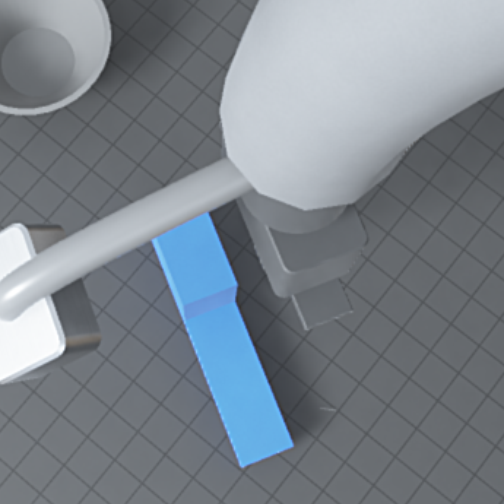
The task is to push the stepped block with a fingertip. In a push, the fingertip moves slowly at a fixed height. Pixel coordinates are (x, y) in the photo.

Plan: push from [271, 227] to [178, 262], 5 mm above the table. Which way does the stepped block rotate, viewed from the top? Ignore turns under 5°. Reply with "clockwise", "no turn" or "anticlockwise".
anticlockwise
